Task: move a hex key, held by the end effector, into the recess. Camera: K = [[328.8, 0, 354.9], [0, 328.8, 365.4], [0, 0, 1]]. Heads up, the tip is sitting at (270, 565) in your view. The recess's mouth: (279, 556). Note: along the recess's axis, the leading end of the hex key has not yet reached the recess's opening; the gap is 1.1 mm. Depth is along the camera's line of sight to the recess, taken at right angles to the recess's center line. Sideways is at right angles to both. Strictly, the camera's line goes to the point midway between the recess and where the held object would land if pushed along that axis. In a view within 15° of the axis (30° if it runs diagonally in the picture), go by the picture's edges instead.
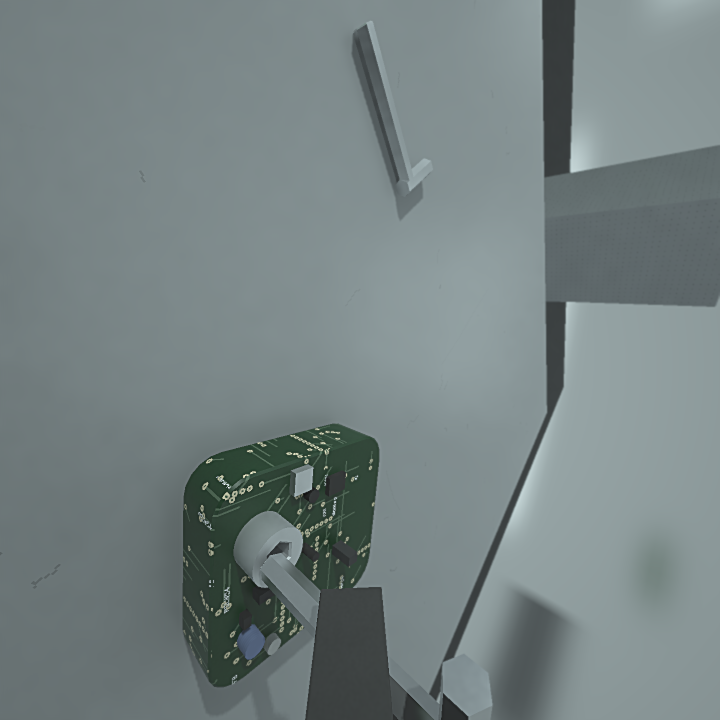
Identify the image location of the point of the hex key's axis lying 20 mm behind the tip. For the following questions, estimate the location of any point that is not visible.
(319, 616)
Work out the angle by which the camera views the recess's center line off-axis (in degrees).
52
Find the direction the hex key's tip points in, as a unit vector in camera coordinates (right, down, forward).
[-0.73, -0.19, 0.65]
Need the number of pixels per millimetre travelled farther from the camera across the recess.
2.3
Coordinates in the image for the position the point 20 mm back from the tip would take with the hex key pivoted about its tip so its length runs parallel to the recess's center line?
(320, 614)
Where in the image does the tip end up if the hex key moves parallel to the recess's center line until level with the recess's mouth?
(268, 562)
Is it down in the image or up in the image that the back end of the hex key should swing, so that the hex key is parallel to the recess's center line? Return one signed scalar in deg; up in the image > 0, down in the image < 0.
1
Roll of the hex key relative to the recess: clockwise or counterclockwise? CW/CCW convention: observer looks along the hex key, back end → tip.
Counterclockwise
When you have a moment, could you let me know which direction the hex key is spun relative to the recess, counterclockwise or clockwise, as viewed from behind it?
Counterclockwise
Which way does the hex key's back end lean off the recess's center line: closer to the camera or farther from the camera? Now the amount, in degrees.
1 degree farther
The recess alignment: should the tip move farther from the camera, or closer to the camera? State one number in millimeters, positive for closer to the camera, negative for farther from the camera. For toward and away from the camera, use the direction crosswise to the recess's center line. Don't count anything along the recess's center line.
-2.1
